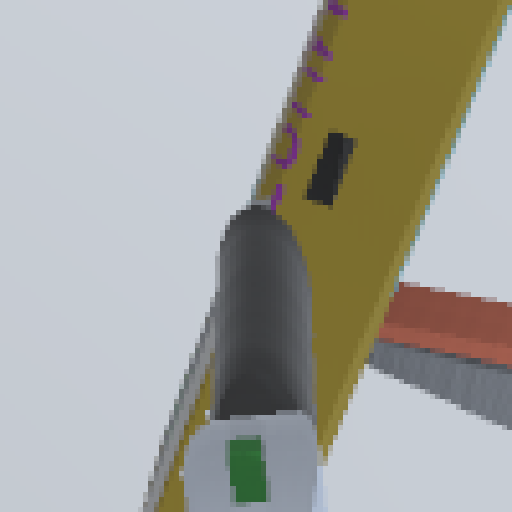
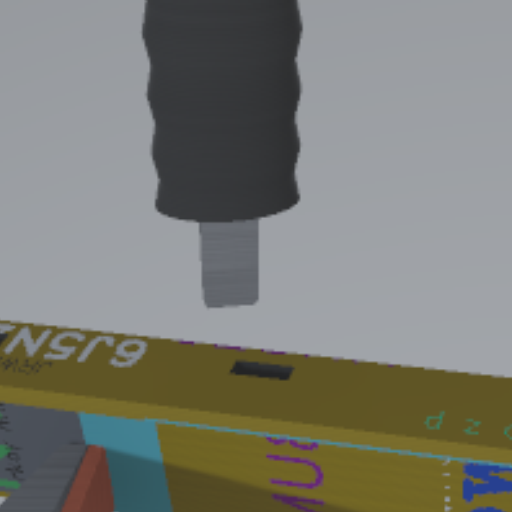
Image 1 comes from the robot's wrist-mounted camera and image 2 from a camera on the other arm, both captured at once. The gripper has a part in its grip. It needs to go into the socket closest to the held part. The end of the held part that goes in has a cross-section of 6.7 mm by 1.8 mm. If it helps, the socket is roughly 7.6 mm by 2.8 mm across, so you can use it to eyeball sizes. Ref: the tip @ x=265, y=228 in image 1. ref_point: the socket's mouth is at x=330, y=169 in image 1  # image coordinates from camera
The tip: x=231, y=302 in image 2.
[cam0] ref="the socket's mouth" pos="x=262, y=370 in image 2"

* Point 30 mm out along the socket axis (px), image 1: x=299, y=323
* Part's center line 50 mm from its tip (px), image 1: x=264, y=476
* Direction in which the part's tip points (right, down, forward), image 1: [0.00, -0.43, 0.90]
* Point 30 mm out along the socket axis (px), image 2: x=234, y=149
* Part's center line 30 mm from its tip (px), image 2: x=224, y=87
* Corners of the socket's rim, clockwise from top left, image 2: x=236, y=360, x=295, y=366, x=288, y=380, x=228, y=373
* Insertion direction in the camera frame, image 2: [0.04, 0.82, 0.57]
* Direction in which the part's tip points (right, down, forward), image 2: [-0.06, 0.75, 0.65]
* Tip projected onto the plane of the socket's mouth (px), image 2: x=237, y=346
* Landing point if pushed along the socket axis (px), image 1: x=272, y=196
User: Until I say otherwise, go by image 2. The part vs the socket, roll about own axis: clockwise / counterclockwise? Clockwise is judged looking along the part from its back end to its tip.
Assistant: Counterclockwise
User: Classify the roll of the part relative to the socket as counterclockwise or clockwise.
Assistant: Counterclockwise
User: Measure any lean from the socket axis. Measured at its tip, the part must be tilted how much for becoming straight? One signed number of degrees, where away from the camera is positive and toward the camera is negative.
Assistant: -7°
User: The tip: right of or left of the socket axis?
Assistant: Left
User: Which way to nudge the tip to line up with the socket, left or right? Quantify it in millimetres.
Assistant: Right, 2.7 mm
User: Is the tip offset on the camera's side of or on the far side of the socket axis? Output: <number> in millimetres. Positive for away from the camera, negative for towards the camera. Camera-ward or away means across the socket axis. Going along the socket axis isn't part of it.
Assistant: 5.8
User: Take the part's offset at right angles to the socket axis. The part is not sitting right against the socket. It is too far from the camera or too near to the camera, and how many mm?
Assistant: Too far from the camera, by 5.8 mm.
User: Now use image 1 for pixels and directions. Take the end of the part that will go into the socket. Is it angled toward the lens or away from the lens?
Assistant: Away from the lens
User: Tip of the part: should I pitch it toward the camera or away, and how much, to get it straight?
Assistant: Toward, 7°
